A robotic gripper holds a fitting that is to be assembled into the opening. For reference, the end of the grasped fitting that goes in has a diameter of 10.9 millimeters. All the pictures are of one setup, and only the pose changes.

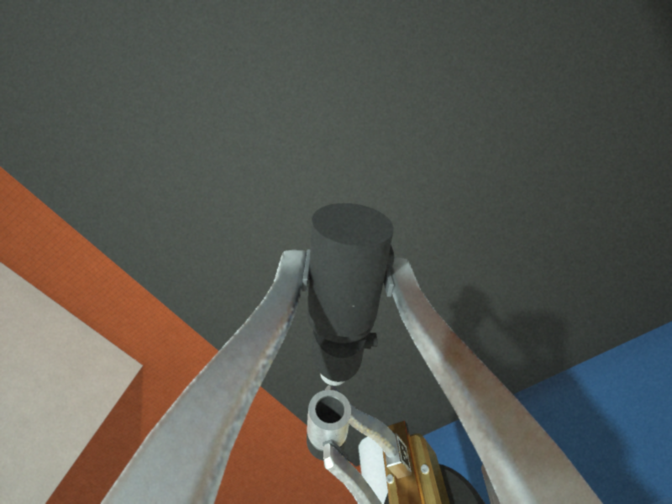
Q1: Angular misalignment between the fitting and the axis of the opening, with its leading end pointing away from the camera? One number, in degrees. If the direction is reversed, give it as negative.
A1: 0
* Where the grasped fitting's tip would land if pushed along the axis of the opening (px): (329, 408)

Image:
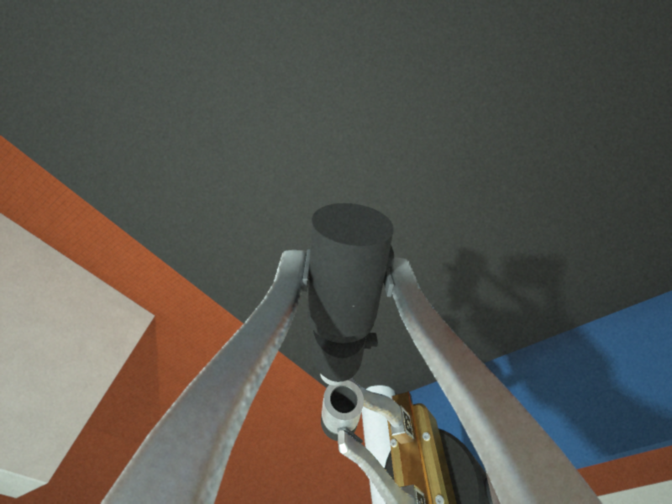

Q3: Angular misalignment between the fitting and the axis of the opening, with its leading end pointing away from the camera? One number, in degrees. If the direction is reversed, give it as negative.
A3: -9
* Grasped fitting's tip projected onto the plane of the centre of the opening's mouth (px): (329, 404)

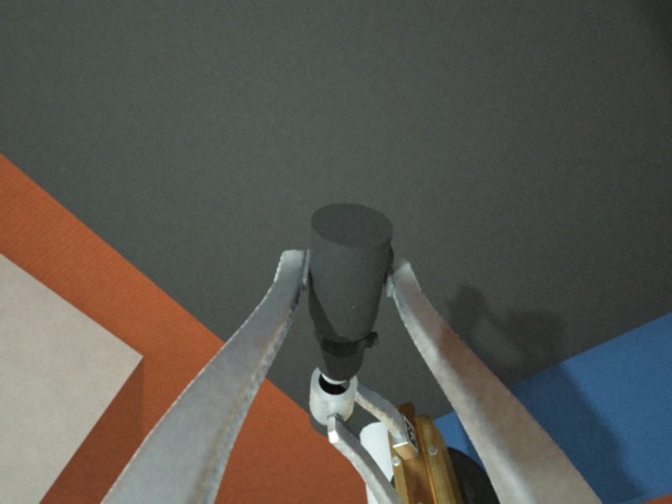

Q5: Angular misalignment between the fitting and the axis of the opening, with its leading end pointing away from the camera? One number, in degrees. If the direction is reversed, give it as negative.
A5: 0
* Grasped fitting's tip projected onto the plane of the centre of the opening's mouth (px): (335, 377)

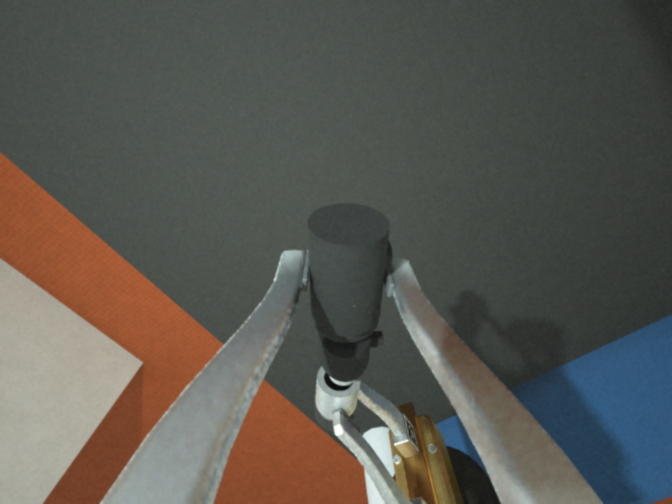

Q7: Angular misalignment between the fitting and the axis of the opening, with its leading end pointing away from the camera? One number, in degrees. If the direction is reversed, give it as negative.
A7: 1
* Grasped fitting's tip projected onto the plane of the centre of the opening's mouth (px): (341, 387)

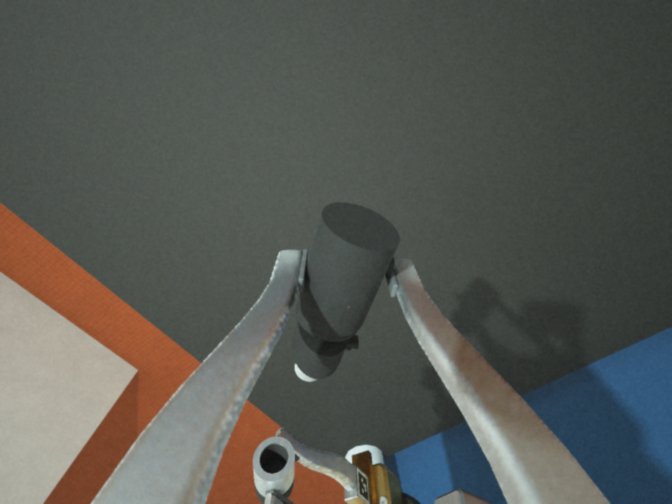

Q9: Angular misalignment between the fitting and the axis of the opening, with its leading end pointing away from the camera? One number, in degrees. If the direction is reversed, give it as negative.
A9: 2
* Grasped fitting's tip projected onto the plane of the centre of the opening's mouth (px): (304, 440)

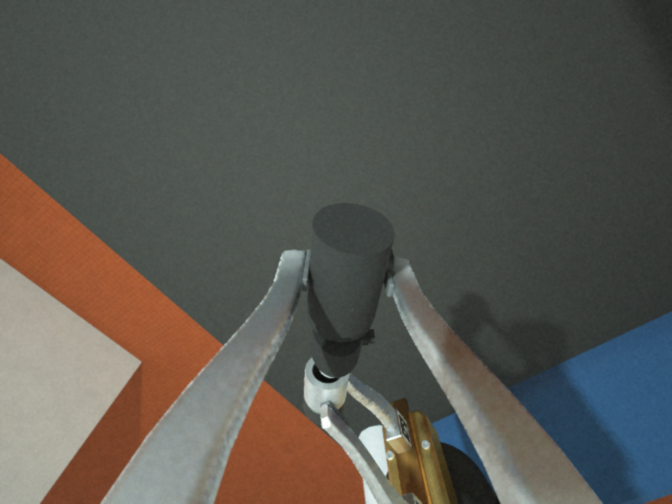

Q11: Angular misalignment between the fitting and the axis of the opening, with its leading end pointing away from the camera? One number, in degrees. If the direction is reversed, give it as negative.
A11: 4
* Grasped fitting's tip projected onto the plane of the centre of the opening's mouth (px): (331, 372)
